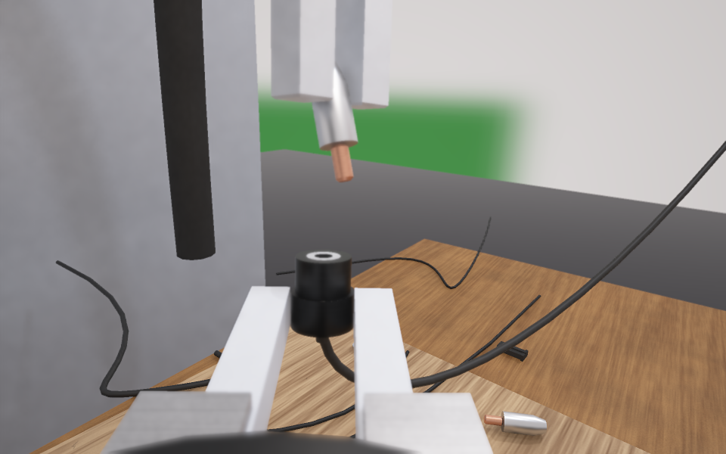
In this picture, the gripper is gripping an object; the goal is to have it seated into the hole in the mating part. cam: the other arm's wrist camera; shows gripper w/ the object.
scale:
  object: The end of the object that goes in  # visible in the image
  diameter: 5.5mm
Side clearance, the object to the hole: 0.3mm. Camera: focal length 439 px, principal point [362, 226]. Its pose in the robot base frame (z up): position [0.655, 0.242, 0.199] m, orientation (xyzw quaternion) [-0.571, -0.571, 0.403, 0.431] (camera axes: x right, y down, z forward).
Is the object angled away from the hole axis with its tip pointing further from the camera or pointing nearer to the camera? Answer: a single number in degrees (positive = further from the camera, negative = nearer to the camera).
-12
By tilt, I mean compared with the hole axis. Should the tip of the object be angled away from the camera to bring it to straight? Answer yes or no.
yes
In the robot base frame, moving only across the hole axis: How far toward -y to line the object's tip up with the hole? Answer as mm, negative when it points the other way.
+6.6
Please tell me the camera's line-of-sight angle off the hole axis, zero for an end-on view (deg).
76°
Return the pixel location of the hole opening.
[323, 256]
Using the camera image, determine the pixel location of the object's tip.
[345, 180]
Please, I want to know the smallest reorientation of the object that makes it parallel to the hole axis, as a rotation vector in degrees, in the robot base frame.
[-11, 12, -2]
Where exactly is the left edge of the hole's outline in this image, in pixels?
[314, 255]
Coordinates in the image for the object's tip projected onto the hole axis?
[324, 178]
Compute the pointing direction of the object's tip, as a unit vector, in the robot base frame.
[0.33, 0.20, -0.92]
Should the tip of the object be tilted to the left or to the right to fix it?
The tip should be tilted to the left.
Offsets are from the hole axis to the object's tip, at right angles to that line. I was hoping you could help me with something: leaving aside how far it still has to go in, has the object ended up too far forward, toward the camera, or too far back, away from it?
forward
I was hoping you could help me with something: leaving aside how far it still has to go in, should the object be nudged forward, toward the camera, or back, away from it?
back
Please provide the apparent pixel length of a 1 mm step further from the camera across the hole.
0.7
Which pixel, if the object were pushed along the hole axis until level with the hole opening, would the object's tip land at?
[343, 262]
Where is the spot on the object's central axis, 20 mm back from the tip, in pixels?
[333, 116]
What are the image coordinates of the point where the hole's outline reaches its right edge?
[332, 256]
